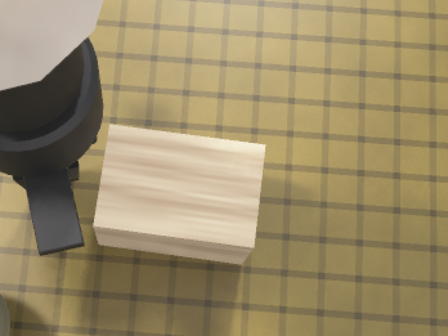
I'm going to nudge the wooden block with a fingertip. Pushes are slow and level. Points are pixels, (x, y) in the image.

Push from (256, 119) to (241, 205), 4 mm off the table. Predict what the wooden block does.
It slides, and turns clockwise by about 40° (seen from above).
